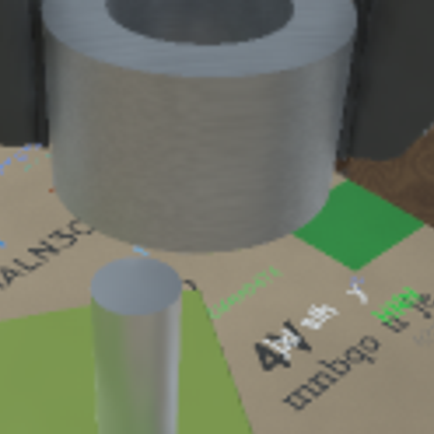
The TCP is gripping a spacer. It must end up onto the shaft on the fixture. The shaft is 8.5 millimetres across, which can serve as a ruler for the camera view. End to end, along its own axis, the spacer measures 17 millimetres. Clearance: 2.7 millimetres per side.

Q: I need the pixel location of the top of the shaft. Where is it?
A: [136, 285]
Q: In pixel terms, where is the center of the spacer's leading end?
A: [192, 171]
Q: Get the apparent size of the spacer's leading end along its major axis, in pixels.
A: 278 px
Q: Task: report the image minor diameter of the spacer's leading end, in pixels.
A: 153 px
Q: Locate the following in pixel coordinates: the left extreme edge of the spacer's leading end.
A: [52, 171]
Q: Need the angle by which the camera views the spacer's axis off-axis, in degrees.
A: 54°
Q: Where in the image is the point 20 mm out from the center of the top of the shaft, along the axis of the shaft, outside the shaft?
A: [135, 109]
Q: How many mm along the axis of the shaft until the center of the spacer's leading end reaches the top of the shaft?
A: 13.7 mm
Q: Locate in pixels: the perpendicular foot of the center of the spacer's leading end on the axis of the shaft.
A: [135, 169]
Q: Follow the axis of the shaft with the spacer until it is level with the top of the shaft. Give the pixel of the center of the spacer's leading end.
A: [186, 287]
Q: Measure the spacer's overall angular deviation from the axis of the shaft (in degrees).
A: 0°
